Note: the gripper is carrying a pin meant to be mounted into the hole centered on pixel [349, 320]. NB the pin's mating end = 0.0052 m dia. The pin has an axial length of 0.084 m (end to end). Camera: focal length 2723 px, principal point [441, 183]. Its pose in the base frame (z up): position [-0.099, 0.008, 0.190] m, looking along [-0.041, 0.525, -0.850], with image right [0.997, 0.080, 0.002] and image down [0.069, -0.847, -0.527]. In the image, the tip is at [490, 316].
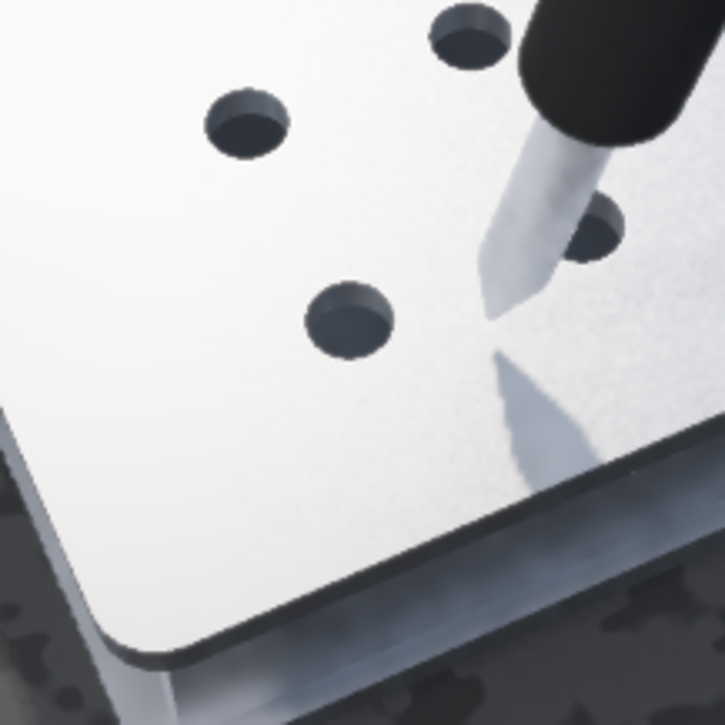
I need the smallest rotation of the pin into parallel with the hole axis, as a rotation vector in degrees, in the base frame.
[-1, -11, 0]
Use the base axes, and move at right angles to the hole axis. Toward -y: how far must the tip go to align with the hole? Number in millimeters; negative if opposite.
-0.1
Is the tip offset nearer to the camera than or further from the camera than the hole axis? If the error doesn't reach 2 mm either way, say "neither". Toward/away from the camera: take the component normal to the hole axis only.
neither
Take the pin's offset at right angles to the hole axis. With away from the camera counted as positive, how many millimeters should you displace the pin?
1.0 mm
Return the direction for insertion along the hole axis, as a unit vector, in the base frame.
[0.00, 0.00, -1.00]
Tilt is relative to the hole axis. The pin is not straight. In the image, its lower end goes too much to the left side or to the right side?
left
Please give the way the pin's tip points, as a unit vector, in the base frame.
[-0.19, 0.01, -0.98]
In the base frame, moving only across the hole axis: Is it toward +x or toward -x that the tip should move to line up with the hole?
-x
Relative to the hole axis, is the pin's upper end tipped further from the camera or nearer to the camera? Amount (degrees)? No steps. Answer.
Nearer, 2°
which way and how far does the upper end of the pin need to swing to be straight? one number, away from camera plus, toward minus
+2°
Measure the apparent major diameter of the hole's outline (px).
91 px
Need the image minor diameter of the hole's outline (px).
79 px
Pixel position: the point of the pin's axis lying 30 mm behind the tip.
[596, 87]
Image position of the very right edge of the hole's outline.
[395, 319]
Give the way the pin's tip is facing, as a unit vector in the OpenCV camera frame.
[-0.19, 0.49, 0.85]
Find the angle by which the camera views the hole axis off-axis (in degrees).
29°
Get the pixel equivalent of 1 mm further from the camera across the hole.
12.7
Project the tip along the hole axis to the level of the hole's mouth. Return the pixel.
[489, 331]
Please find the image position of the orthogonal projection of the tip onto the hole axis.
[348, 305]
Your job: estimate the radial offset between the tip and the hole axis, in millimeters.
9.8 mm
